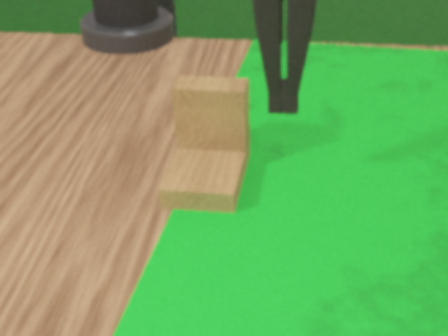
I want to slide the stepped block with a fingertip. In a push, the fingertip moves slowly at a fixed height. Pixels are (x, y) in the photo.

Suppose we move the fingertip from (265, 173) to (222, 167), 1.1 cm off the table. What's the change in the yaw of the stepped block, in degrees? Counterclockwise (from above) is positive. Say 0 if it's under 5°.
-19
